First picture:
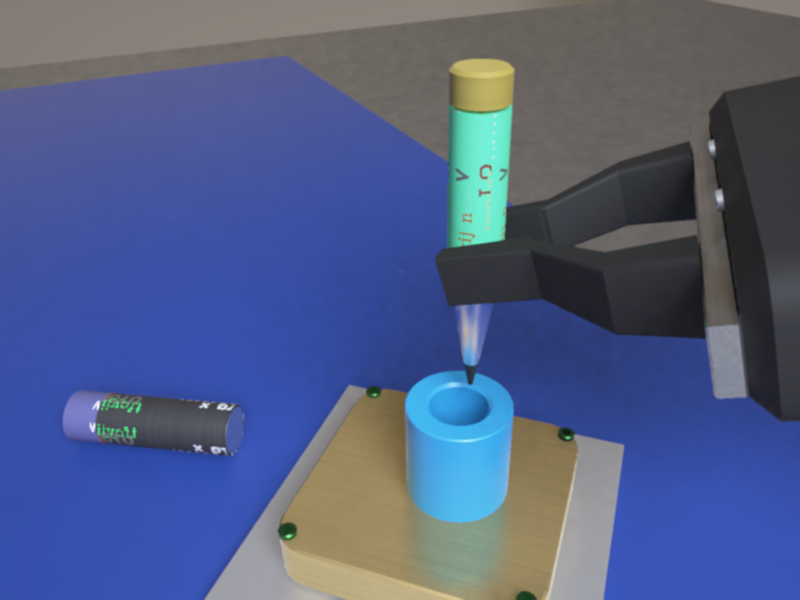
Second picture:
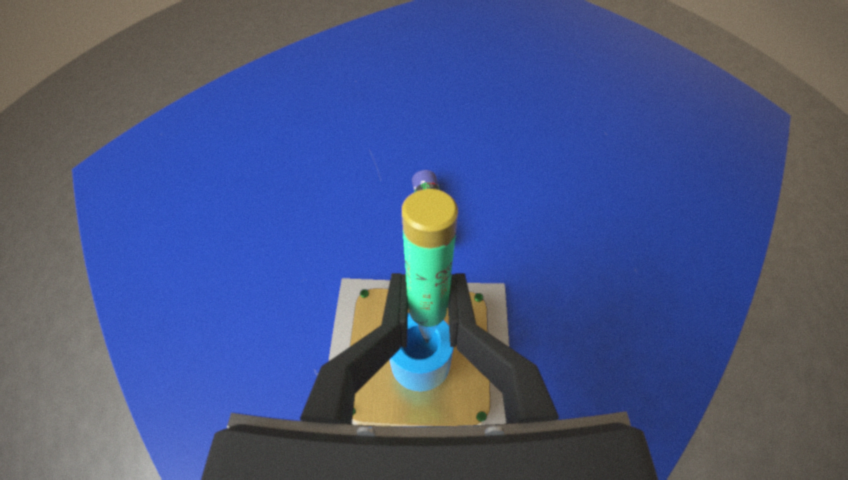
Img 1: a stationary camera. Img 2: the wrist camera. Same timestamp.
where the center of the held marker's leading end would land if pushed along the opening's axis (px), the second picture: (427, 345)
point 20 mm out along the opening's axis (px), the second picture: (419, 325)
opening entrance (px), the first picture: (459, 403)
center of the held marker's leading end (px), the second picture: (427, 341)
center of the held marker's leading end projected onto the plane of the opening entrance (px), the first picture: (469, 397)
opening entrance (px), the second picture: (420, 341)
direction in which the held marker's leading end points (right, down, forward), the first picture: [0.02, 0.86, 0.52]
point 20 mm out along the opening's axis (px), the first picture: (460, 353)
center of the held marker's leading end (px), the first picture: (470, 383)

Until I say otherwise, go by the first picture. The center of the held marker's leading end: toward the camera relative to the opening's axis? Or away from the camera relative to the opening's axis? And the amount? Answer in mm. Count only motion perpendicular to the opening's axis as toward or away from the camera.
away, 3.0 mm

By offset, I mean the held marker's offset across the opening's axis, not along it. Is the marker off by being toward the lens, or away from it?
Away from the lens, 3.0 mm.
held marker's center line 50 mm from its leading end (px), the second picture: (428, 293)

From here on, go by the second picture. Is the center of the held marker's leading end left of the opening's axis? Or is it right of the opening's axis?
right

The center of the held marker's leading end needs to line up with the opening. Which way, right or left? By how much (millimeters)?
left, 3.7 mm

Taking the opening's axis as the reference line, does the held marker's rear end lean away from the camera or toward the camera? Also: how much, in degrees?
0°
